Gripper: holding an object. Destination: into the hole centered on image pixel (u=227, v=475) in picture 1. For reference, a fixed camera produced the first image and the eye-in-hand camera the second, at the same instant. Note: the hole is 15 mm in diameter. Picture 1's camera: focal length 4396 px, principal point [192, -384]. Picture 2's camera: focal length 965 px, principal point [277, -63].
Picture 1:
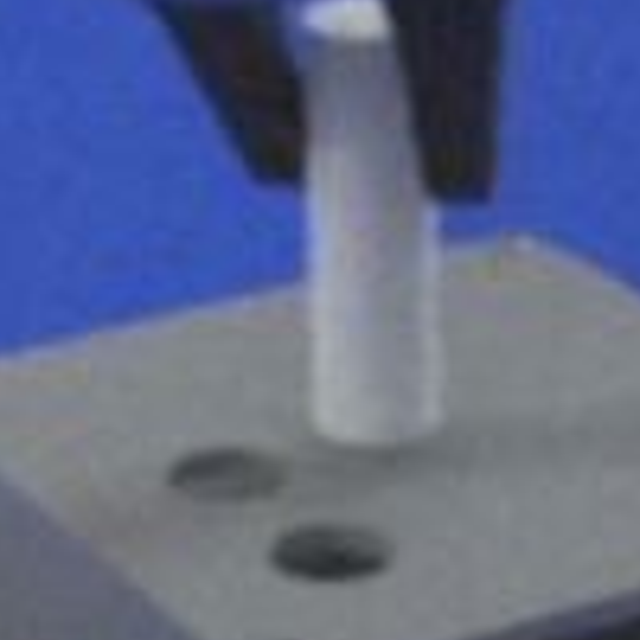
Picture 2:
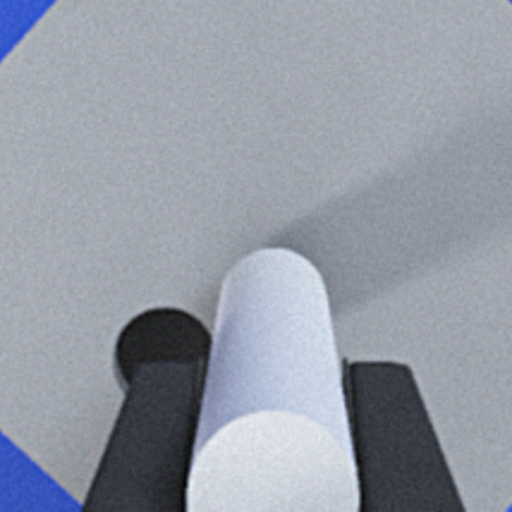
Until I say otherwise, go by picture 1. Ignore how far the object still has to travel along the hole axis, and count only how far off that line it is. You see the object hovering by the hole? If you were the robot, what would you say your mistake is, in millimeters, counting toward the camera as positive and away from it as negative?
-4 mm
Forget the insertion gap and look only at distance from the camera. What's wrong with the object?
Too far from the camera.
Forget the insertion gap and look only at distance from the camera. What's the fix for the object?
Move it toward the camera.
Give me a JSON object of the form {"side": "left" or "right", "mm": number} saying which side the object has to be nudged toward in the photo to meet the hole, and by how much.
{"side": "left", "mm": 18}
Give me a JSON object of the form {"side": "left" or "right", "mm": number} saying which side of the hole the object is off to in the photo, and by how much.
{"side": "right", "mm": 18}
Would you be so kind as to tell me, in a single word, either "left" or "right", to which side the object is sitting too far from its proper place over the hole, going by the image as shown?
right
